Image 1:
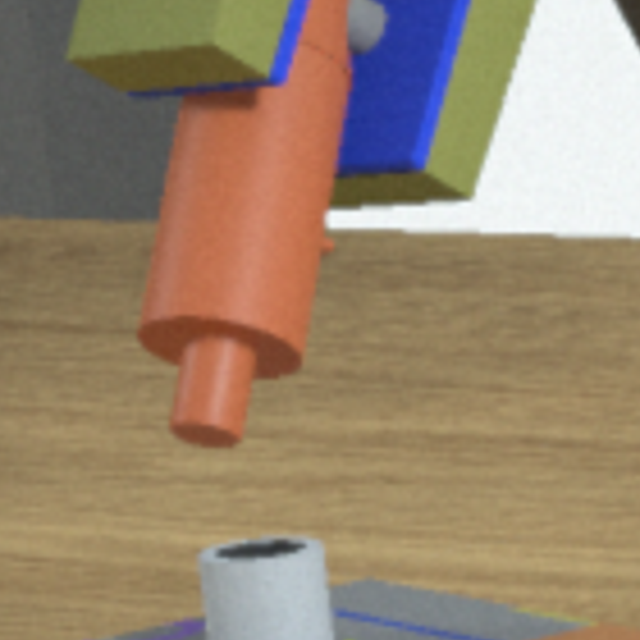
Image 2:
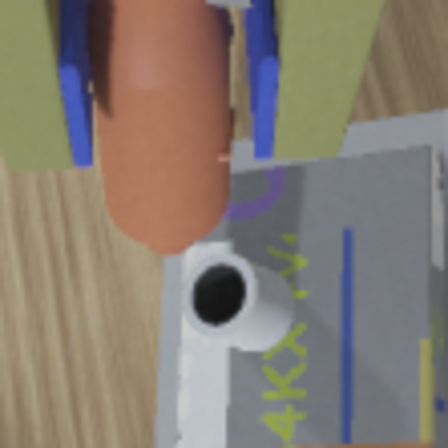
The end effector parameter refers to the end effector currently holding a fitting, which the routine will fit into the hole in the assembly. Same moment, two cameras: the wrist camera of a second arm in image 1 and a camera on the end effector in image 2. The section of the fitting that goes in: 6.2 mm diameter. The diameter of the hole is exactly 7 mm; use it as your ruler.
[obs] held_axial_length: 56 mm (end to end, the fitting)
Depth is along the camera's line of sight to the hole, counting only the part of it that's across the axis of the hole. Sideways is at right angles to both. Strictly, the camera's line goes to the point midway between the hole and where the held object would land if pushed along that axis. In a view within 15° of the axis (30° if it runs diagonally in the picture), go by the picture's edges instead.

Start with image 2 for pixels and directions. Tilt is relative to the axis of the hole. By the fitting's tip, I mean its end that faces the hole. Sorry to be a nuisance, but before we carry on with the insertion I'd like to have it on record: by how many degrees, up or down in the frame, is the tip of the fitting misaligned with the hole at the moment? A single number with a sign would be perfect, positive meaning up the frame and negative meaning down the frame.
-27.6°

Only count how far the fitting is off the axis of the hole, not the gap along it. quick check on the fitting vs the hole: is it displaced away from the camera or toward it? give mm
away from the camera, 3.0 mm

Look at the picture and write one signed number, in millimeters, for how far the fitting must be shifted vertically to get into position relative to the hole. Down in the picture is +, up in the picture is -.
+4.2 mm

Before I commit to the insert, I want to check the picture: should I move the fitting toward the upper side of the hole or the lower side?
Move it toward the lower side in the picture.

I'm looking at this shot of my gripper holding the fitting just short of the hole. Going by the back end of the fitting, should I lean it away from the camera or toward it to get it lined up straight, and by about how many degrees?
Away from the camera, 20.4°

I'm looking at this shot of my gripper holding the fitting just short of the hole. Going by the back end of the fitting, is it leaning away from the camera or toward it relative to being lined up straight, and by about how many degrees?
Toward the camera, 20.4°
